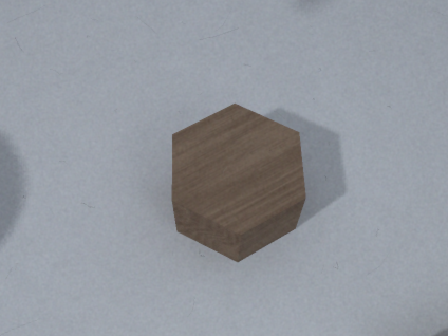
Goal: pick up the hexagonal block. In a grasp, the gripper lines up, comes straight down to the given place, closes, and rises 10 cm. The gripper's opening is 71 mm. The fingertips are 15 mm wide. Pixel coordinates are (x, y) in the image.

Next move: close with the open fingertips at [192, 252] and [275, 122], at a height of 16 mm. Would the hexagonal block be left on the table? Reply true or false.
false
